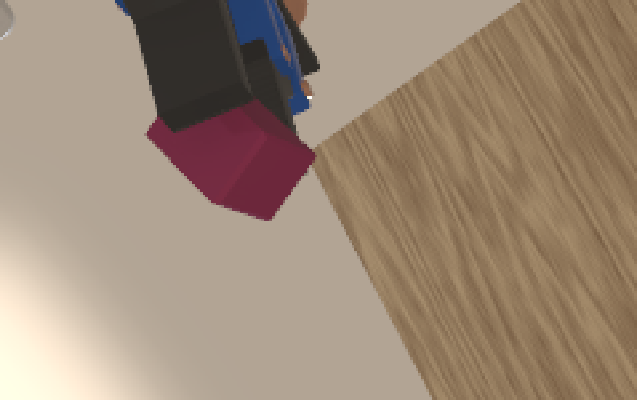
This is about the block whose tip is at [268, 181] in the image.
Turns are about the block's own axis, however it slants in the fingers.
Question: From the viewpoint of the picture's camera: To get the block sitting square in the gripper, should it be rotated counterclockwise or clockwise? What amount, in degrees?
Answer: 20° clockwise
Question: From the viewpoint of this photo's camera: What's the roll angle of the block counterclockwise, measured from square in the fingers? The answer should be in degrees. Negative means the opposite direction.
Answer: 20
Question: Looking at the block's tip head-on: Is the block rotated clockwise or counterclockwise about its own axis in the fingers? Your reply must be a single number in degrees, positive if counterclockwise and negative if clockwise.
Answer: 20
